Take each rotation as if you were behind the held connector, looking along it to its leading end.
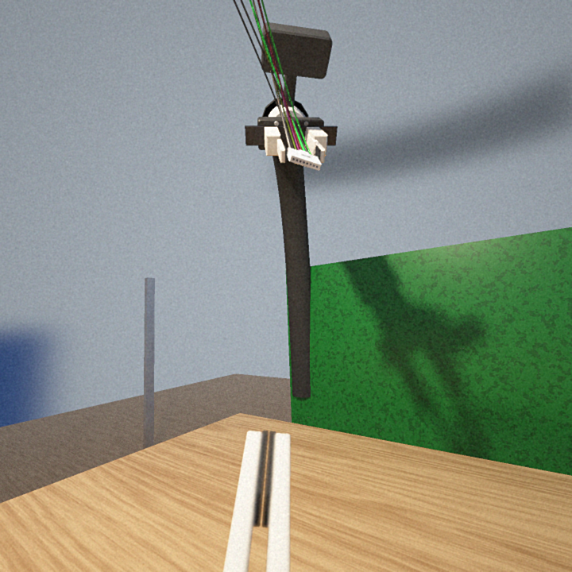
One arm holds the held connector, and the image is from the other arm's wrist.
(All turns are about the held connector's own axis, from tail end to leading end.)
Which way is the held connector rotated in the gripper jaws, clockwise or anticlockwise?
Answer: anticlockwise
